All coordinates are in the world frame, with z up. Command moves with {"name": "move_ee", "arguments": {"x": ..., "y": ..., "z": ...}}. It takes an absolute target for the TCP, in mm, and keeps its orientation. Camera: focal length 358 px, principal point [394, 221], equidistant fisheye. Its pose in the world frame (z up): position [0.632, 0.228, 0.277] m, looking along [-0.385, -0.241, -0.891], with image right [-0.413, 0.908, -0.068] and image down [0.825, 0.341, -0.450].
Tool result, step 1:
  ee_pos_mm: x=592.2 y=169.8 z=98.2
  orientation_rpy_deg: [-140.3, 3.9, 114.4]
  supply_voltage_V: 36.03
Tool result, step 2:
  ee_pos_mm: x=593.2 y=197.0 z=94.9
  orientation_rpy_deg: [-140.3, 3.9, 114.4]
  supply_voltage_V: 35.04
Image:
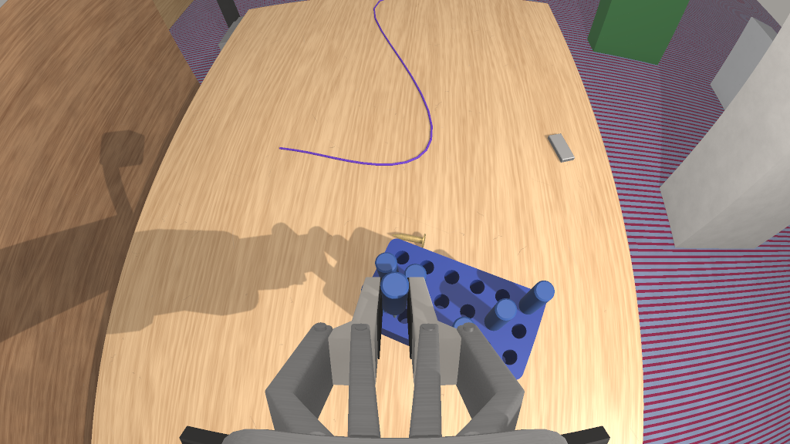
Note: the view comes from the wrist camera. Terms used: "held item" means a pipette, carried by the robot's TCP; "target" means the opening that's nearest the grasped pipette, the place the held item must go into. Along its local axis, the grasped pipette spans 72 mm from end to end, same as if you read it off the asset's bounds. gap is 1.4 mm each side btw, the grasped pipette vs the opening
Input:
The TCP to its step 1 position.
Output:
{"name": "move_ee", "arguments": {"x": 592.2, "y": 169.8, "z": 98.2}}

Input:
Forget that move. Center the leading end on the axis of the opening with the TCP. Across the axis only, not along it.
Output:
{"name": "move_ee", "arguments": {"x": 589.1, "y": 201.9, "z": 94.9}}

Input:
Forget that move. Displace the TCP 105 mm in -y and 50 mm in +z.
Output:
{"name": "move_ee", "arguments": {"x": 593.2, "y": 92.0, "z": 144.9}}

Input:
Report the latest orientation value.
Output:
[-140.3, 3.9, 114.4]
